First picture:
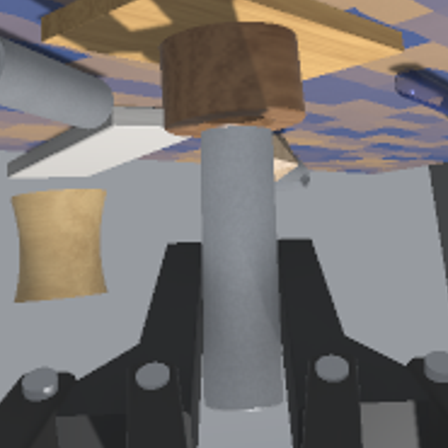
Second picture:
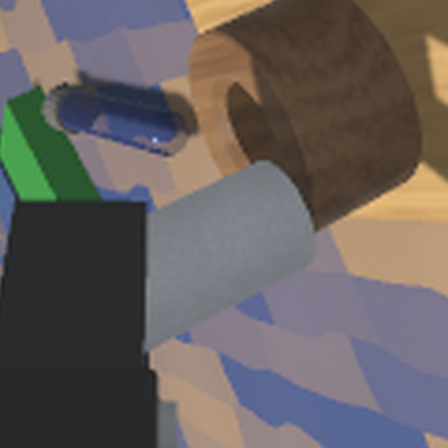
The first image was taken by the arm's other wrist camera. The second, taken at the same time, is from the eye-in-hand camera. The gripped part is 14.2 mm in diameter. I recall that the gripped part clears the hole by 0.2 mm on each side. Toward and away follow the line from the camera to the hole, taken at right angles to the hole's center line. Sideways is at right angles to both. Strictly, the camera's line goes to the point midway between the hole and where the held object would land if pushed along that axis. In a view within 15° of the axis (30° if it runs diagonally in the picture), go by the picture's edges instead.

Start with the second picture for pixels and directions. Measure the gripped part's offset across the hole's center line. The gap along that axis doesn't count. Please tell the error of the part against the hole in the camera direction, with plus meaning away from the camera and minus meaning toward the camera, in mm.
-8.8 mm
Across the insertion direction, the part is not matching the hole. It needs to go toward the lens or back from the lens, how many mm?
Back from the lens, 8.8 mm.
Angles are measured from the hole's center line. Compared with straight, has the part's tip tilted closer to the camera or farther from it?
Farther from the camera.
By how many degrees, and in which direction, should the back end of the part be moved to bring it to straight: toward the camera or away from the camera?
3°, away from the camera
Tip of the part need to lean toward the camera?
Yes
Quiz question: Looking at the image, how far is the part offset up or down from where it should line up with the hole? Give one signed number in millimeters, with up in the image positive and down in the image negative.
-10.9 mm
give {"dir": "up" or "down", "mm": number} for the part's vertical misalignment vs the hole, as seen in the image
{"dir": "down", "mm": 10.9}
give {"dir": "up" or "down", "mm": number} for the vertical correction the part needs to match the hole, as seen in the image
{"dir": "up", "mm": 10.9}
